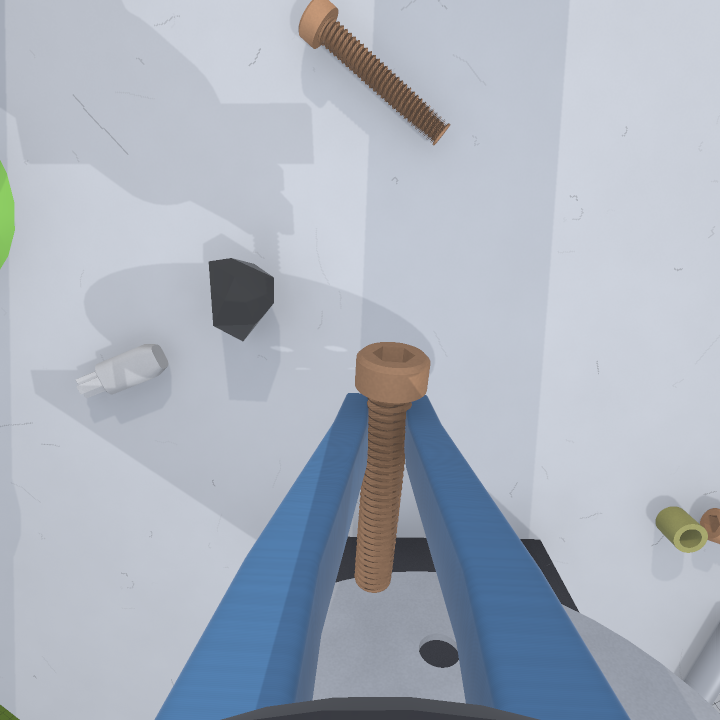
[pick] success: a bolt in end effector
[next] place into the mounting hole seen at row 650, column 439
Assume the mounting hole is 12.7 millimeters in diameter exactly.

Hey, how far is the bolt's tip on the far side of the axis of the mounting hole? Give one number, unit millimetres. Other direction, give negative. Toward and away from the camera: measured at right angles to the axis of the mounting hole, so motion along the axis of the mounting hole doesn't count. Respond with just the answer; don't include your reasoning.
+7.3

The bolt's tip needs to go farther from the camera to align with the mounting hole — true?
No

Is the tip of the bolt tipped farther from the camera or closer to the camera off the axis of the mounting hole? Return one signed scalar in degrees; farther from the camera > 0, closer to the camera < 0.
+10

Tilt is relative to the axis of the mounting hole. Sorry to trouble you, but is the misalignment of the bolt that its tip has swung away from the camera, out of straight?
Yes

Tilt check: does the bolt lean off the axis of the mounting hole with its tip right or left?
Left

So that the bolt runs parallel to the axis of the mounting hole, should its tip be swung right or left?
Right

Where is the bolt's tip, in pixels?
[372, 578]

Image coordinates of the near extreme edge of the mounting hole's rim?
[440, 667]

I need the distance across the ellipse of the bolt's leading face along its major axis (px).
36 px

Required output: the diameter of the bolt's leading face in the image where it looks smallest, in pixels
29 px

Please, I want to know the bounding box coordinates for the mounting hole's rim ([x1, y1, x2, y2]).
[418, 633, 460, 667]

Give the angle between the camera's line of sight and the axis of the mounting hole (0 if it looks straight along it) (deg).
45°

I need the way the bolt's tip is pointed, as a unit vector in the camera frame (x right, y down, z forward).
[-0.05, 0.90, 0.42]

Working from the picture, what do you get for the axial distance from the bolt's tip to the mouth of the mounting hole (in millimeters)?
18.6 mm

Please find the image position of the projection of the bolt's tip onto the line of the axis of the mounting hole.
[441, 599]

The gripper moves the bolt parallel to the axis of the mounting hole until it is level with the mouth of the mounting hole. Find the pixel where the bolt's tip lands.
[373, 626]
